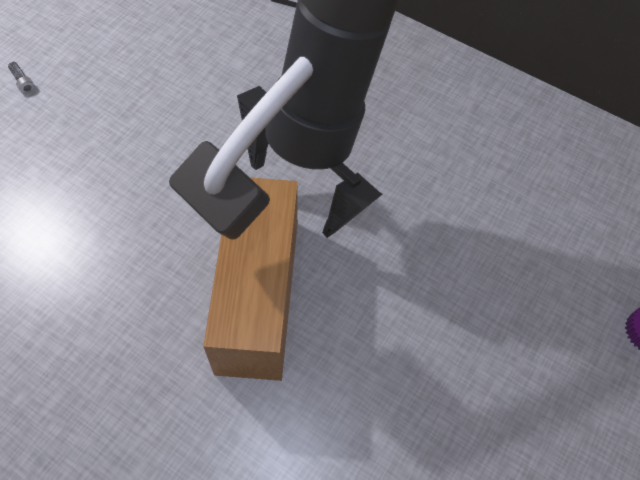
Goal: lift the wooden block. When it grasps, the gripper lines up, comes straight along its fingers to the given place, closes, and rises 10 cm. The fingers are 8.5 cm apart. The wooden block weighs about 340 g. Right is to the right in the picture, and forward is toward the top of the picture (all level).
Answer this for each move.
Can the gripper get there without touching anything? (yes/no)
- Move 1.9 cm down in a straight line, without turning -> yes
